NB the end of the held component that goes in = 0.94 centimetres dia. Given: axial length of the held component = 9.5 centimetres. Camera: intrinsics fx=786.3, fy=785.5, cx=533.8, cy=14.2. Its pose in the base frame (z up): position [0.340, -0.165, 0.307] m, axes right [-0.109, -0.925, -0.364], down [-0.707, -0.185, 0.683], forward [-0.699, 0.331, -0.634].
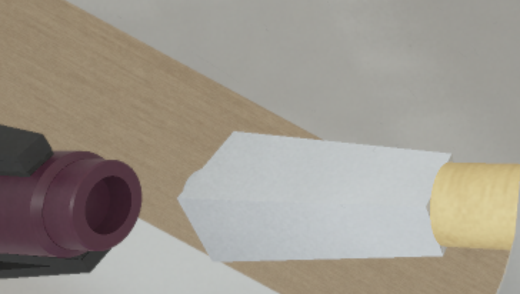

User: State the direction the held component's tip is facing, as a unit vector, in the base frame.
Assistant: [-0.13, 0.97, 0.18]
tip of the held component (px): (199, 194)

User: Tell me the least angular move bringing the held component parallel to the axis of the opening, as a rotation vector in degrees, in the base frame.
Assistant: [0, 0, 0]
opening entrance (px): (109, 205)
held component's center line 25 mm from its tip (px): (316, 198)
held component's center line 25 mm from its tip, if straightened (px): (316, 198)
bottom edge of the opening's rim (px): (104, 234)
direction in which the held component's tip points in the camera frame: [-0.95, 0.04, 0.30]
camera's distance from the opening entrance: 17.0 cm

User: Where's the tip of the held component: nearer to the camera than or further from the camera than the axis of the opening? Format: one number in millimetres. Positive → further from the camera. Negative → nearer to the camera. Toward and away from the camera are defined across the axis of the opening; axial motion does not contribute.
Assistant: +4.8

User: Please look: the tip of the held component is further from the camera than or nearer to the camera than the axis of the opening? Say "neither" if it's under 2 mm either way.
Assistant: further
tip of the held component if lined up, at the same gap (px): (179, 208)
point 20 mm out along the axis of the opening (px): (197, 209)

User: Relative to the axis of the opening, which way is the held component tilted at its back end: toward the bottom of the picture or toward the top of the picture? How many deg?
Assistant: 0 degrees

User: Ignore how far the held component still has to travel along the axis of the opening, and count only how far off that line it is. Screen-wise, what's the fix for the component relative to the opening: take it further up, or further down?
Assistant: Take it further down on the screen.

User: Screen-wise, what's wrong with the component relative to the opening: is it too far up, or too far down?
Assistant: It's too far up on the screen.
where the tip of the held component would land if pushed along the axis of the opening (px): (131, 191)
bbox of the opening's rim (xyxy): [84, 175, 131, 234]
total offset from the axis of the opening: 5.4 mm
